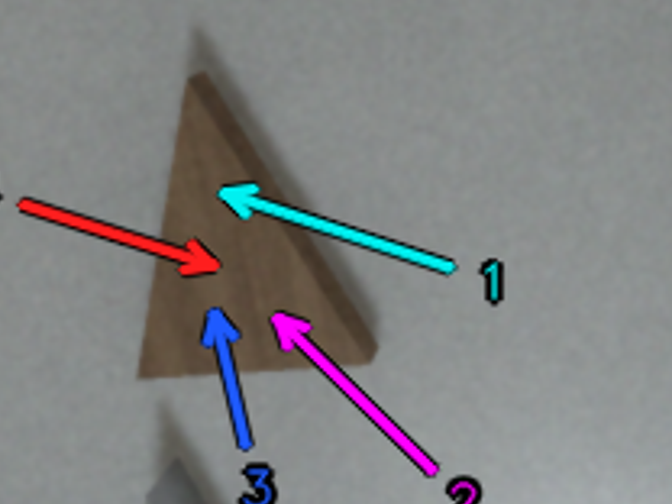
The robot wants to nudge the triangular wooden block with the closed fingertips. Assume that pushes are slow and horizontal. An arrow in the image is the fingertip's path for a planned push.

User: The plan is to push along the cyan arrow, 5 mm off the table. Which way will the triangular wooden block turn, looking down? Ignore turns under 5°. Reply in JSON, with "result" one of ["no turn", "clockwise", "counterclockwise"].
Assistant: {"result": "counterclockwise"}

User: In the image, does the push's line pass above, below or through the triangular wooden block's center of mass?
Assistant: Above it

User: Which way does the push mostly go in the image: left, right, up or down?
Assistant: left

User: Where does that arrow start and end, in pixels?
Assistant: From (449, 267) to (225, 193)
